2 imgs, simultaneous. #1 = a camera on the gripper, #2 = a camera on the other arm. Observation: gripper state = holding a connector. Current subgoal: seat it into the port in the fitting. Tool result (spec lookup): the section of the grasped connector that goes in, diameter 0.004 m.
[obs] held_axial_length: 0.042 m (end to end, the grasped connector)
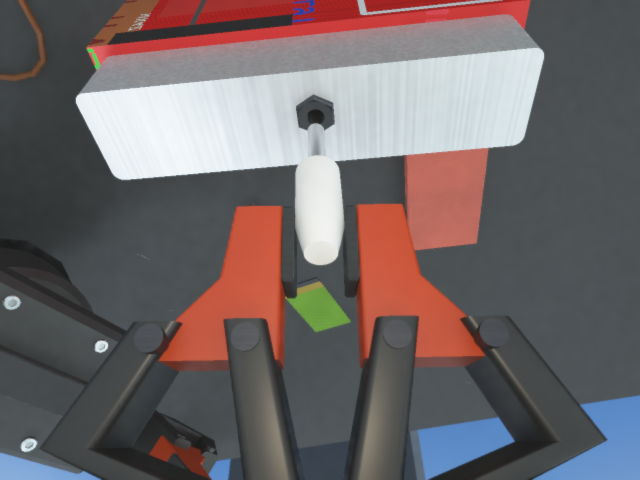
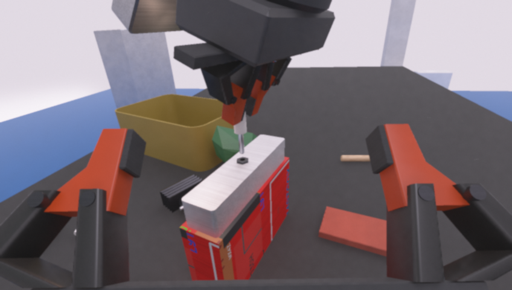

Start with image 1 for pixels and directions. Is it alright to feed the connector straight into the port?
Yes. It's lined up and straight, so push it straight in.
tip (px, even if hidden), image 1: (315, 129)
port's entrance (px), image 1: (315, 117)
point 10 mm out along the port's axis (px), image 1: (315, 139)
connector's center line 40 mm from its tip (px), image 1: (320, 246)
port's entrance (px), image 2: (242, 159)
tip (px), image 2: (242, 153)
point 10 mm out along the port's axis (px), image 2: (241, 148)
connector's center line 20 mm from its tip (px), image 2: (240, 129)
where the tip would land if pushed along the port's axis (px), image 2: (242, 159)
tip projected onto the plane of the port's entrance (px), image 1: (315, 117)
